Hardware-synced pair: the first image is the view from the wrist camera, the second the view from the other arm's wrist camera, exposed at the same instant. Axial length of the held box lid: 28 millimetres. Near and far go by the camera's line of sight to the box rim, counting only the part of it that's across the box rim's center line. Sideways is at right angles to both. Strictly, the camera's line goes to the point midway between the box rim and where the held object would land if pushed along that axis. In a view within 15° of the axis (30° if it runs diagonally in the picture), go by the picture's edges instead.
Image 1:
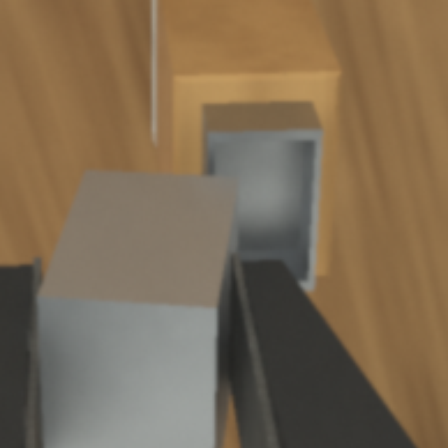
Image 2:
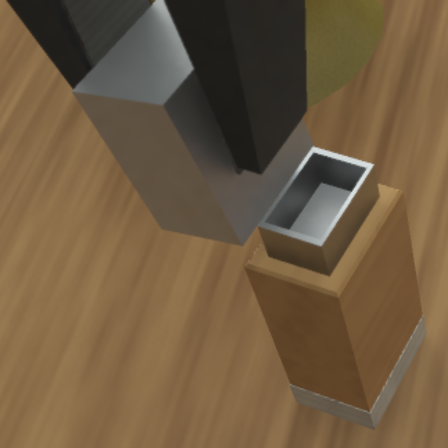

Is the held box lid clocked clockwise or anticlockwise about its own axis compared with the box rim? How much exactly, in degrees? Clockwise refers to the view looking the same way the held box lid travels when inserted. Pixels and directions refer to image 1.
0°
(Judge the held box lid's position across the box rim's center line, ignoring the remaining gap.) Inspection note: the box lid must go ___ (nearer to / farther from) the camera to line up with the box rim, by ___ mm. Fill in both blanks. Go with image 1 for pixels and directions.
Nearer to, 3 mm
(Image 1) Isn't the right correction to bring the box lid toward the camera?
Yes
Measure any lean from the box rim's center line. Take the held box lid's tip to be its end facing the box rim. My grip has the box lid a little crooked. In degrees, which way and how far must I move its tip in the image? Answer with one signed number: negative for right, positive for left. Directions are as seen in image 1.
9°
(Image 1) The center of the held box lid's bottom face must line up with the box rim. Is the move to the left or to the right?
Right
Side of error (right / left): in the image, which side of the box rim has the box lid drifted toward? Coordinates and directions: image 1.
Left
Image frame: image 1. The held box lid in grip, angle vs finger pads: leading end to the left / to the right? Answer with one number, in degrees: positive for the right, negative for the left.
+10
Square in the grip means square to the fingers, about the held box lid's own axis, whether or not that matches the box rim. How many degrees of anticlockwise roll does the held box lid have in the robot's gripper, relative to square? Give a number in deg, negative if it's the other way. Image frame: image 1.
0
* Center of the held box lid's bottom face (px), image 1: [161, 270]
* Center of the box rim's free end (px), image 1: [262, 213]
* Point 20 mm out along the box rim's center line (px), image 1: [285, 305]
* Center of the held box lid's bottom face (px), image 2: [240, 187]
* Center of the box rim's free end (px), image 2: [317, 194]
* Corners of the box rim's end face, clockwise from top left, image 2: [312, 146], [374, 164], [321, 246], [257, 226]
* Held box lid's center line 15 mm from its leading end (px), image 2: [202, 116]
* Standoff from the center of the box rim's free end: 3 mm
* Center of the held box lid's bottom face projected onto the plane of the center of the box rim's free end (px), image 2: [244, 199]
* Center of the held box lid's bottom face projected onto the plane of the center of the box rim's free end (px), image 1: [160, 258]
